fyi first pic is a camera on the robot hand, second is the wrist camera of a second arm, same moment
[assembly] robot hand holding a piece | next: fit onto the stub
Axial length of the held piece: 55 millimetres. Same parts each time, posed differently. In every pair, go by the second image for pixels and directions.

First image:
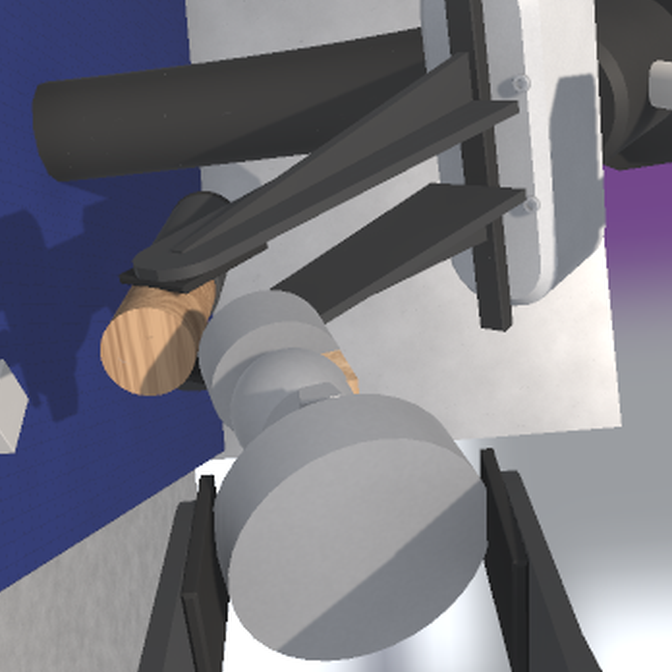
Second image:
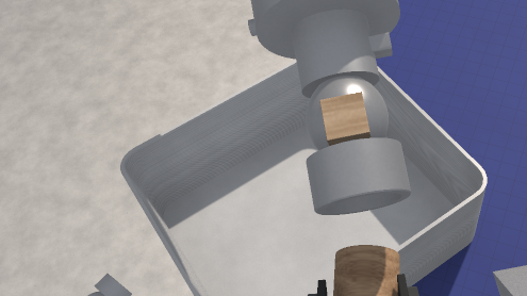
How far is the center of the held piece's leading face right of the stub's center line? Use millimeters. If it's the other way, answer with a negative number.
-1.4

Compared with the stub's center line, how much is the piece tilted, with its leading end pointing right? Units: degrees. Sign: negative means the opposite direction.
12

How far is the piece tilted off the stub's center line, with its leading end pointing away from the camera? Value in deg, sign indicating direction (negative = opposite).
14
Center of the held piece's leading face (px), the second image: (363, 203)
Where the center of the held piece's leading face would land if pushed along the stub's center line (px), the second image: (362, 225)

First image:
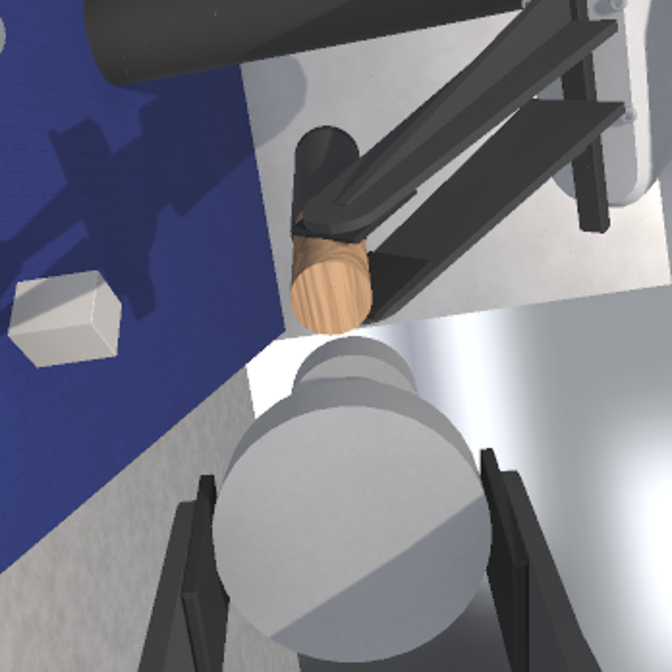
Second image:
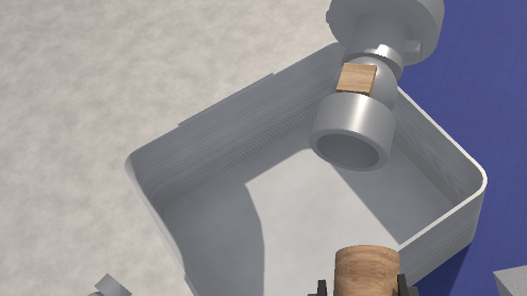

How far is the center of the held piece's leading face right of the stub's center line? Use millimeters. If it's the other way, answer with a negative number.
-6.2

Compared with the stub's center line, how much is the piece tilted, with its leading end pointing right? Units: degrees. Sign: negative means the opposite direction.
-12

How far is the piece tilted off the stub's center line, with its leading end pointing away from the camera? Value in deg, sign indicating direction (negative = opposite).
1
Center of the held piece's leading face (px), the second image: (347, 151)
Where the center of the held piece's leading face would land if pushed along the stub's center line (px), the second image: (343, 252)

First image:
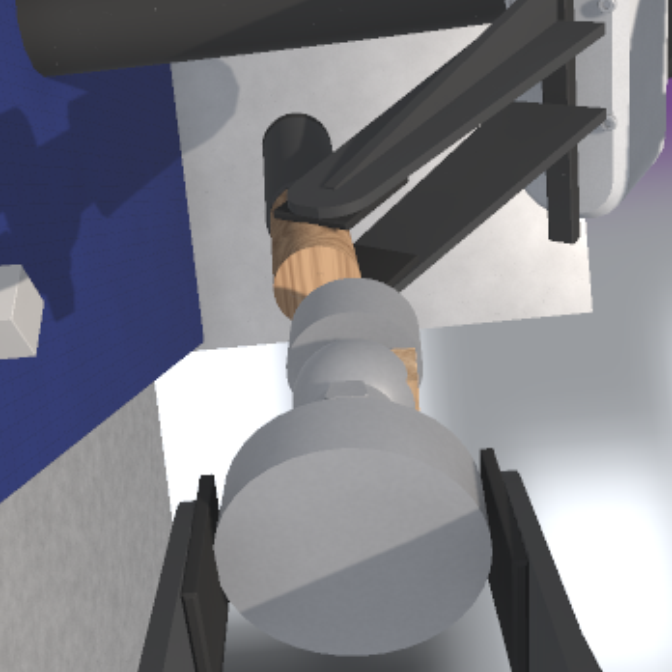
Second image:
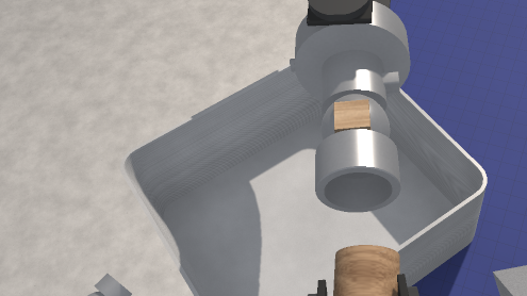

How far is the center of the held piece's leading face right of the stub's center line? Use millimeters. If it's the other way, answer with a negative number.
-2.9

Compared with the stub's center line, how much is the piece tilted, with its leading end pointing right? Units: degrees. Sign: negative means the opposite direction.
4

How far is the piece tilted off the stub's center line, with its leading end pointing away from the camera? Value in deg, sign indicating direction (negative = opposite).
-6
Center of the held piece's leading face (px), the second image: (358, 191)
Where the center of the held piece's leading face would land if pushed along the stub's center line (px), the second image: (356, 249)
